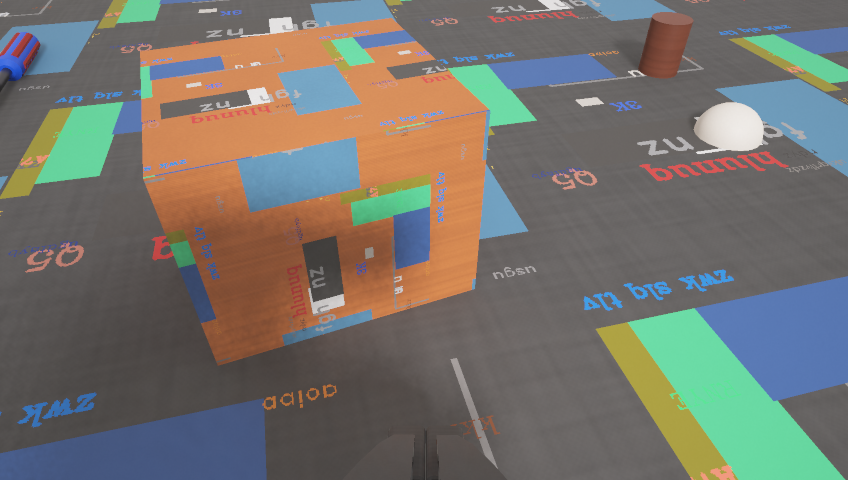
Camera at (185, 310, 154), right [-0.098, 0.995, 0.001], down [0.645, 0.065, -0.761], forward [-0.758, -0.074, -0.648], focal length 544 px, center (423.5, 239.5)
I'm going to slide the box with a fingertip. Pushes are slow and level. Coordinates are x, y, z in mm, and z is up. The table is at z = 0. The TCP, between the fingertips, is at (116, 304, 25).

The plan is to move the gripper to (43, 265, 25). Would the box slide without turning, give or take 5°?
Yes.

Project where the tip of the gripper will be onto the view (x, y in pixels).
(338, 249)

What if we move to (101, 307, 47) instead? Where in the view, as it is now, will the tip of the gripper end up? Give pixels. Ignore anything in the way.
(446, 349)
